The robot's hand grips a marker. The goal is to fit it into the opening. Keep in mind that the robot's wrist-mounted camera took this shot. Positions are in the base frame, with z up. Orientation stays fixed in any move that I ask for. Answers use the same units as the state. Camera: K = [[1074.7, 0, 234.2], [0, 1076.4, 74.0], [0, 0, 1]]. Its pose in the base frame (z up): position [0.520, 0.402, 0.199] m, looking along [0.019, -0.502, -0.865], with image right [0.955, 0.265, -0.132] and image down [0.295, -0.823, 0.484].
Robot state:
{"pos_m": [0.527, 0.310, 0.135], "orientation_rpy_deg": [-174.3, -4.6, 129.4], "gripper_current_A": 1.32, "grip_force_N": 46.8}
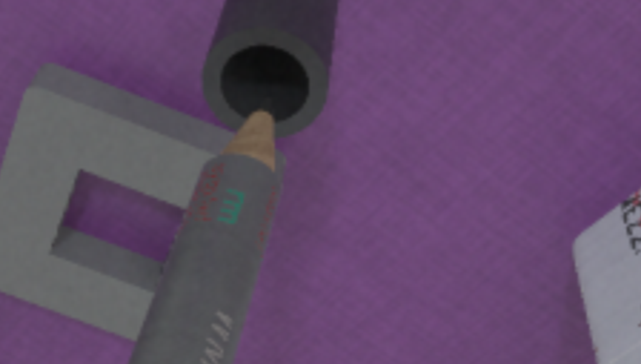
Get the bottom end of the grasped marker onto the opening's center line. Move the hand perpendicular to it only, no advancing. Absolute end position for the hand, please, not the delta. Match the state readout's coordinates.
[0.526, 0.311, 0.135]
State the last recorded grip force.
46.8 N
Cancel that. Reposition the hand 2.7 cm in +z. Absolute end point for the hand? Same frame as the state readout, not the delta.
[0.527, 0.310, 0.162]
